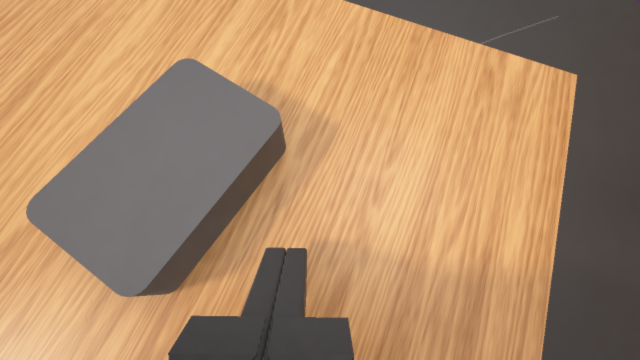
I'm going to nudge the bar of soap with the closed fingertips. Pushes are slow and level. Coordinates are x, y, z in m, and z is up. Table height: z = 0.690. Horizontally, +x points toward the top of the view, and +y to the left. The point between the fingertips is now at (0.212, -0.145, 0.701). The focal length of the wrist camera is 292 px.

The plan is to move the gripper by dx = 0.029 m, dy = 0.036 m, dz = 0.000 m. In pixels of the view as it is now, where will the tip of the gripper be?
(200, 196)

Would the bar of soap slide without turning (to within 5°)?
Yes.

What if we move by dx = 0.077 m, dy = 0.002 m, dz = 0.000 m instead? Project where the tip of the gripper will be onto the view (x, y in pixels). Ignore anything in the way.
(287, 98)

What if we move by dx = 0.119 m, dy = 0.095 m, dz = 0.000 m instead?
(109, 26)
